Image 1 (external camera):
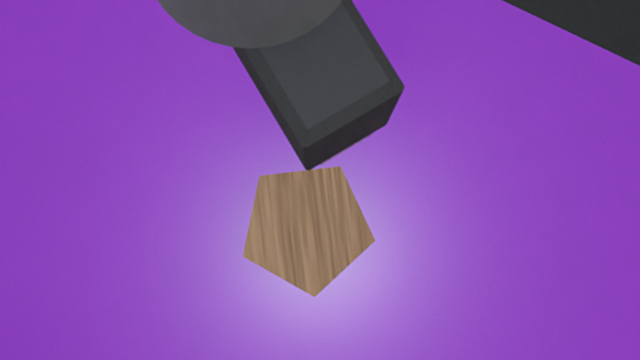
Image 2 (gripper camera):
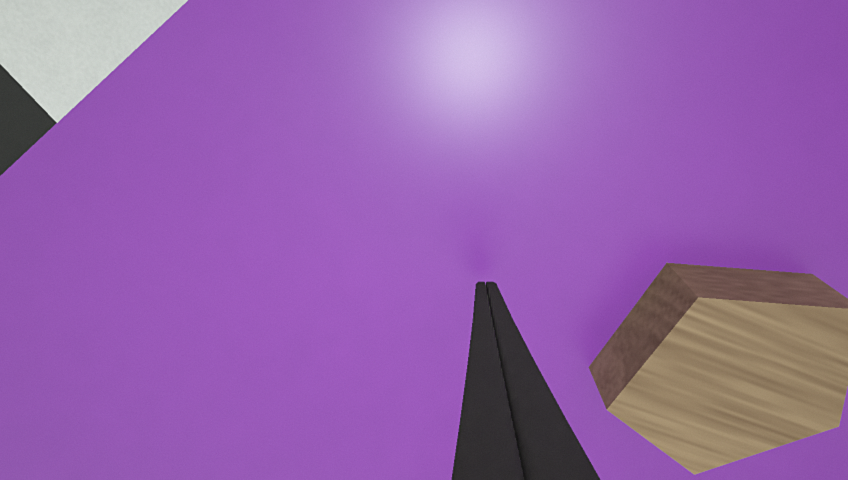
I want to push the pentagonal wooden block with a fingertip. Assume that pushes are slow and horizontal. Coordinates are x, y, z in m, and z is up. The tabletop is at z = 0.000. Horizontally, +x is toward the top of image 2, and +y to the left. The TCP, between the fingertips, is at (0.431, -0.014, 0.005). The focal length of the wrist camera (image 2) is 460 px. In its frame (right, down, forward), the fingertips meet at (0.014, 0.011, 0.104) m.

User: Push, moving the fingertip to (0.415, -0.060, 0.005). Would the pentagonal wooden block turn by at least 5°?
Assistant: No
